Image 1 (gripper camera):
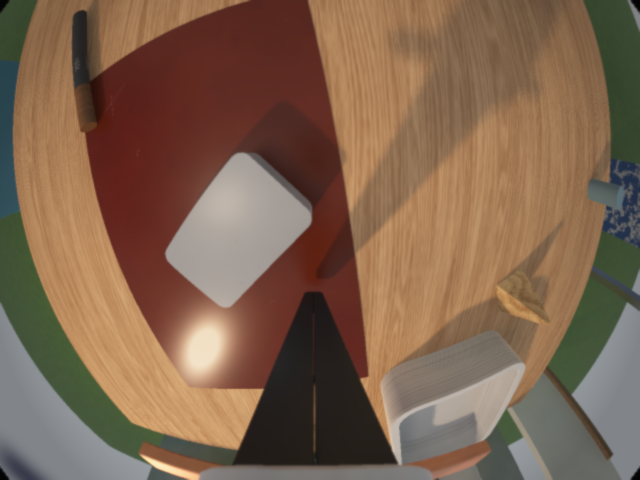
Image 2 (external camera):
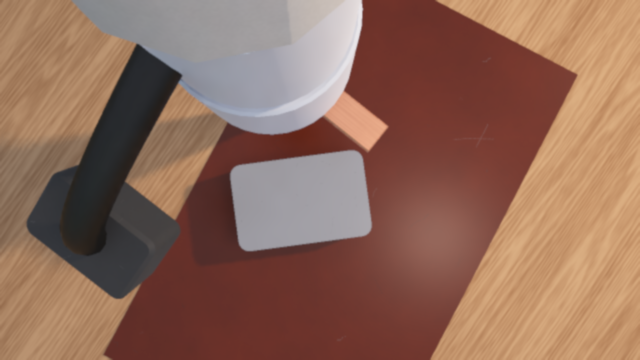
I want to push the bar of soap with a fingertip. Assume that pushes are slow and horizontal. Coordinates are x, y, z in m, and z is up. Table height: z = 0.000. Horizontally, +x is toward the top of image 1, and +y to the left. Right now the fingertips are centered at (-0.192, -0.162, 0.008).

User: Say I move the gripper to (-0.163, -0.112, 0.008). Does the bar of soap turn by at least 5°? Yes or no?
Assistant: Yes

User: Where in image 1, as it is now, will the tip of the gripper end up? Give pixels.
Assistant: (237, 256)

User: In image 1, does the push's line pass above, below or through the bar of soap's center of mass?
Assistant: Below it
